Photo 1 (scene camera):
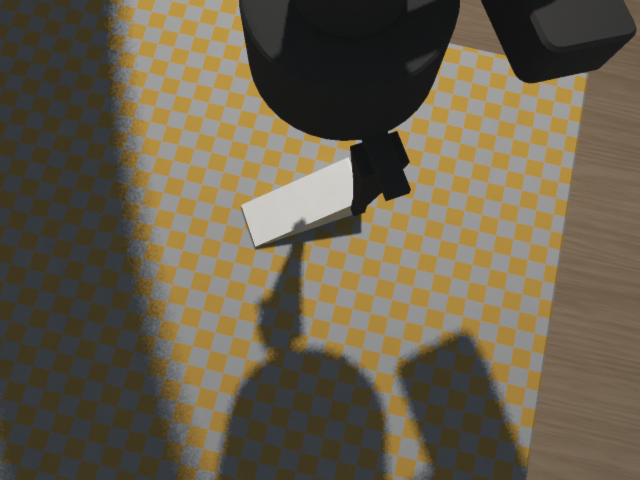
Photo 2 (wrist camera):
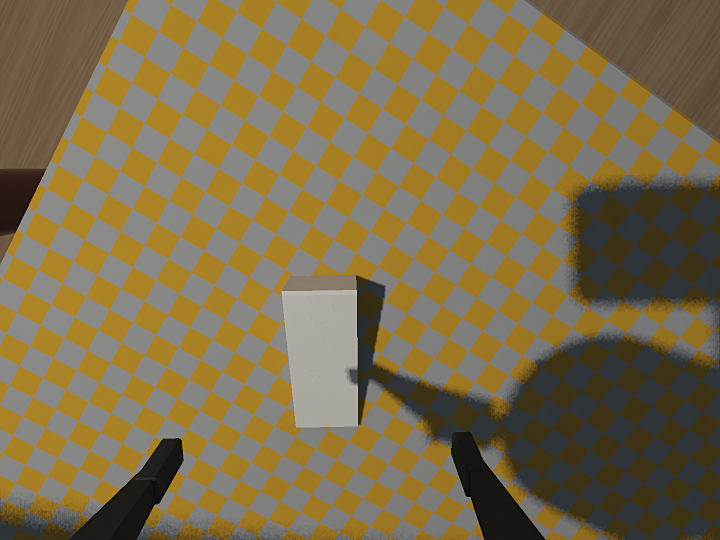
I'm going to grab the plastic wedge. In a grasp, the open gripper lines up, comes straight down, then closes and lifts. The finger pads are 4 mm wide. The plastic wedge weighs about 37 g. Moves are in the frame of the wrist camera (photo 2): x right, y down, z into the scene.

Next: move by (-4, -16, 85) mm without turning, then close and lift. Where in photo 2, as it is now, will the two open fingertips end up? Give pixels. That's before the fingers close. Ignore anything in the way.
(244, 341) and (404, 338)

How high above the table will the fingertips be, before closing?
25 mm

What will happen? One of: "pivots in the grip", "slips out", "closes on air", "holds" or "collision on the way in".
closes on air

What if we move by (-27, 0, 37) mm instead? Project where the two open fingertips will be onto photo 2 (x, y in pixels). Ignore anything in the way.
(145, 408) and (352, 404)

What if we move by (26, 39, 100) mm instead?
(316, 452) and (465, 448)

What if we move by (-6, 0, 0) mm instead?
(159, 449) and (427, 443)

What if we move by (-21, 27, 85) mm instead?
(206, 438) and (366, 434)
